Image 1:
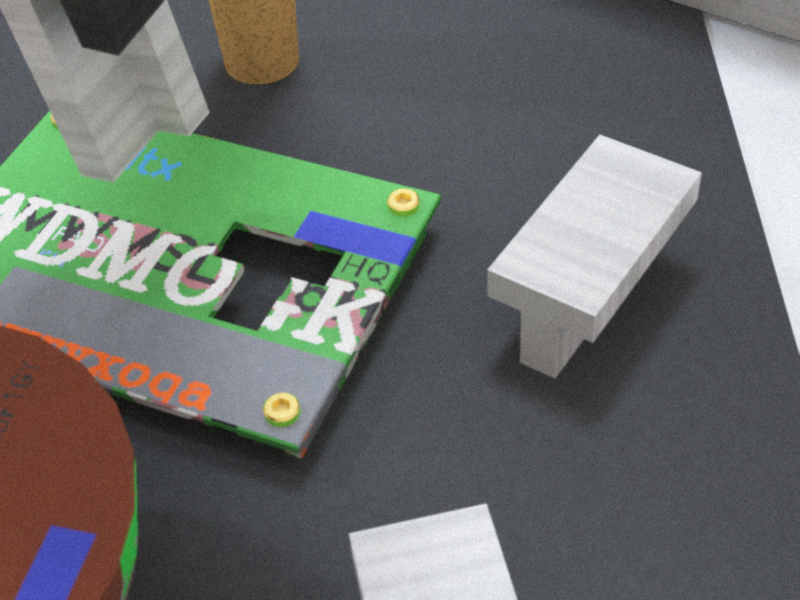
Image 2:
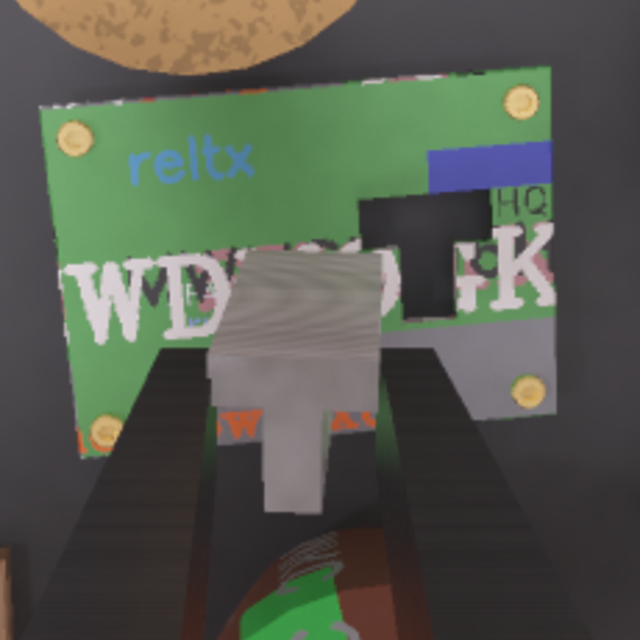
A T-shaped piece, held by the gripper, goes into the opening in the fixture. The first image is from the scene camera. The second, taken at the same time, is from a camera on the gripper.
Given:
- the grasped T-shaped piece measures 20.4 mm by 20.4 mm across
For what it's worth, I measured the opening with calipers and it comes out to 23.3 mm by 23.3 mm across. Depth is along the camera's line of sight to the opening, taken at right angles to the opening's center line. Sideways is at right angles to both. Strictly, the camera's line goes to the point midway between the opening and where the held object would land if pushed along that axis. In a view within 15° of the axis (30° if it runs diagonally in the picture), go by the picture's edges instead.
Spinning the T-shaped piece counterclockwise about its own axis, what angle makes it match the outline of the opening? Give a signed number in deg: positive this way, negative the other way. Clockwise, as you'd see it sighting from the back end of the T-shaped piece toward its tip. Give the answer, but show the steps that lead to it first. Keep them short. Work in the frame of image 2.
Across its tip, its midline runs from (247, 312) to (381, 317)
Matched to the opening, that would run from (247, 317) to (381, 312)
So it's rolled about 4° clockwise
=> 4
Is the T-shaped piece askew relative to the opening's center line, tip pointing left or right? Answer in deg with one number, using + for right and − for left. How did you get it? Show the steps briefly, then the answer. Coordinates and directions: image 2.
Tip at (314, 315)
30 mm back along its center line: (299, 400)
If it were straight, that would be at (336, 394)
The difference has a component of 36.2 px left
At about 7.78 px/mm, that's 36.2 / 7.78 = 4.7 mm
Its back end leans asin(4.7 / 30) = 9° that way, so its tip points right
=> 9
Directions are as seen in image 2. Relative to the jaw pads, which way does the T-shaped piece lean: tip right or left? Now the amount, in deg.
Right, 5°
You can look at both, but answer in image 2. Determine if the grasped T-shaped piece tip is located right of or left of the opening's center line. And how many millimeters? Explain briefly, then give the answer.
Tip at (314, 315), opening at (427, 258)
Gap along the axis ≈ 25.8 mm
Pushed straight in, it lands at (300, 264)
Its miss has a component of 118.5 px left
Scale that way ≈ 5.75 px/mm
Offset = 118.5 / 5.75 = 20.6 mm
=> Left, 20.6 mm
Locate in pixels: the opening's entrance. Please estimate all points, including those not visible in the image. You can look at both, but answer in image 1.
(261, 278)
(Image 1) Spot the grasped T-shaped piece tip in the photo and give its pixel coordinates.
(130, 141)
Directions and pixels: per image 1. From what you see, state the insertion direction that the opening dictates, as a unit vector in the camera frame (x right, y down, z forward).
[0.05, 0.68, 0.73]
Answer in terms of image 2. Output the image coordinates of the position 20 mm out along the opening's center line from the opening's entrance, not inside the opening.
(450, 295)
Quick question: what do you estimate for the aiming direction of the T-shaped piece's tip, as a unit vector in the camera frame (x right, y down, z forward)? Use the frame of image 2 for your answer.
[0.09, -0.25, 0.96]
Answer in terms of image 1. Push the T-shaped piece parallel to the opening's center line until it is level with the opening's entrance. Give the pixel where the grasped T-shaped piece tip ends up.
(157, 245)
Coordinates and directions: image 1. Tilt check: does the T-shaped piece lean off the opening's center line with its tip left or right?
Right
